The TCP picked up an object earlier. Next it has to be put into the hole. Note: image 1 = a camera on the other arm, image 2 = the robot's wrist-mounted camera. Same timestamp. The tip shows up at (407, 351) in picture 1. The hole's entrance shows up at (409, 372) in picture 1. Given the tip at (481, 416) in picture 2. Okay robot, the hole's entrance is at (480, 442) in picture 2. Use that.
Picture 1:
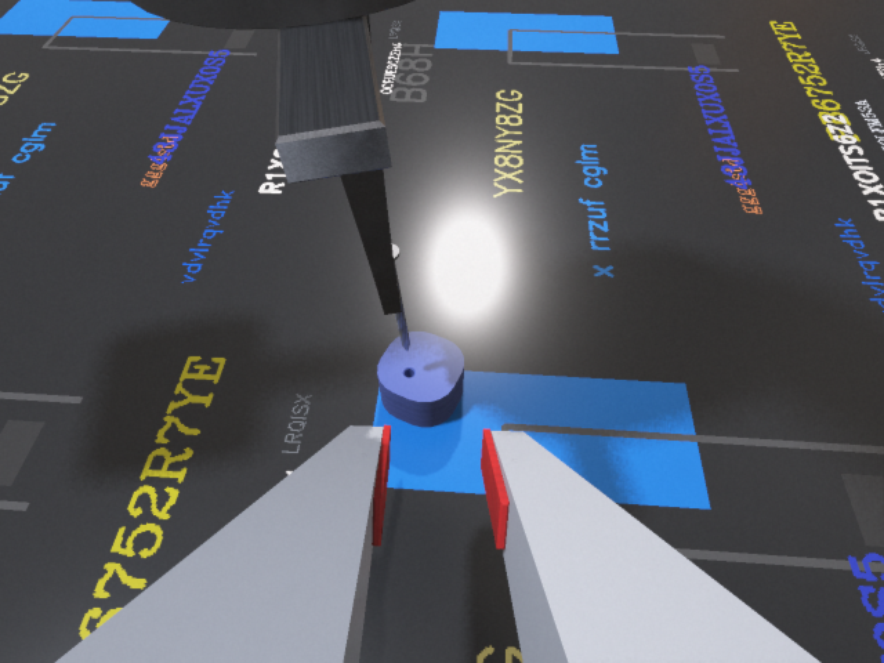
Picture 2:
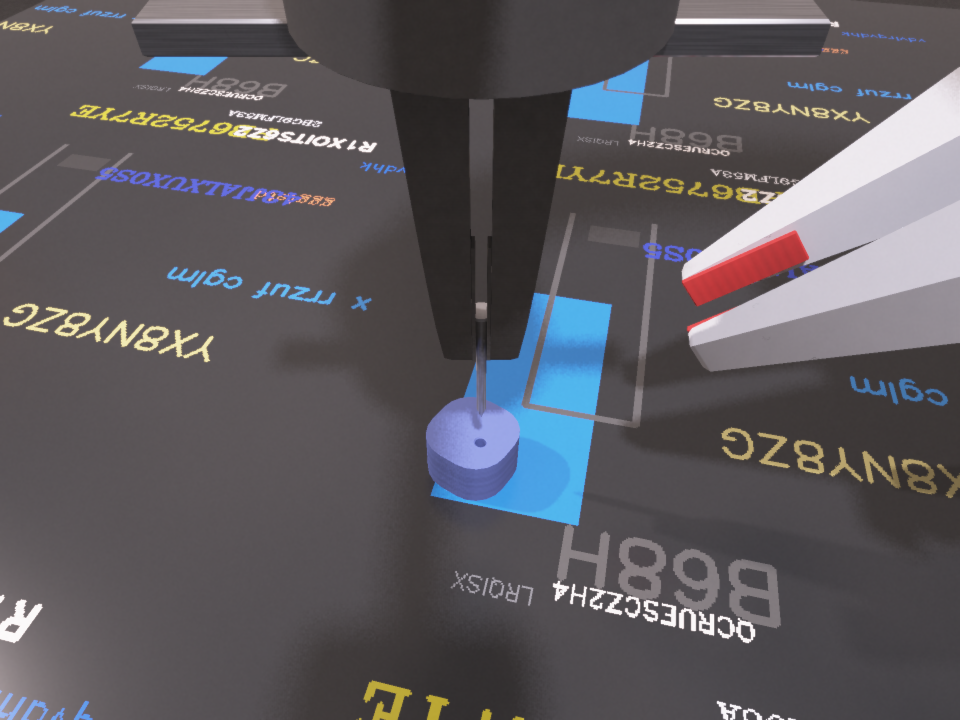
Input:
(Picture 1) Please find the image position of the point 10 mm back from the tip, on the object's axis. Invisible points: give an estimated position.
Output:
(403, 330)
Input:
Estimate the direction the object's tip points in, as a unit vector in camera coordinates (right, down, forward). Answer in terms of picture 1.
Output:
[0.08, 0.62, 0.78]
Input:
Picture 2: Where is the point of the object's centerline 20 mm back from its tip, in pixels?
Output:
(481, 369)
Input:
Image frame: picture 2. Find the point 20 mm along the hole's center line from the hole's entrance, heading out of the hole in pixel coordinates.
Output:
(481, 394)
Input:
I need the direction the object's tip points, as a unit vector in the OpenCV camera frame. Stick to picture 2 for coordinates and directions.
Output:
[0.00, 0.67, 0.74]
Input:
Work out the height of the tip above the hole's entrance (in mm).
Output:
11.2
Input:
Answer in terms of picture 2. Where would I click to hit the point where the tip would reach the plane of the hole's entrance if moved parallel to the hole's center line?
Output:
(480, 442)
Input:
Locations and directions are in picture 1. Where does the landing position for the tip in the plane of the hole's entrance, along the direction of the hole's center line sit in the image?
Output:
(409, 372)
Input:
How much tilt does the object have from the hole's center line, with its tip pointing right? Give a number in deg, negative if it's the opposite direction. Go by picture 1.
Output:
4
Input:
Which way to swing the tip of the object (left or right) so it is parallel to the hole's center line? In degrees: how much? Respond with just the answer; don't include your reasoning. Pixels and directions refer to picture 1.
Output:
4° left
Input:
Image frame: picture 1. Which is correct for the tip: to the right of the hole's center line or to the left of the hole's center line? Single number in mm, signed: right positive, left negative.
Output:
0.0
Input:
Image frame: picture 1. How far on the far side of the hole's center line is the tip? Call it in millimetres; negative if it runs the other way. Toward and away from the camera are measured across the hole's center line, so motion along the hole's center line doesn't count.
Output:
0.0
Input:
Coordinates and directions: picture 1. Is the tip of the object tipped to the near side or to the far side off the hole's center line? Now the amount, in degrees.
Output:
1° to the near side
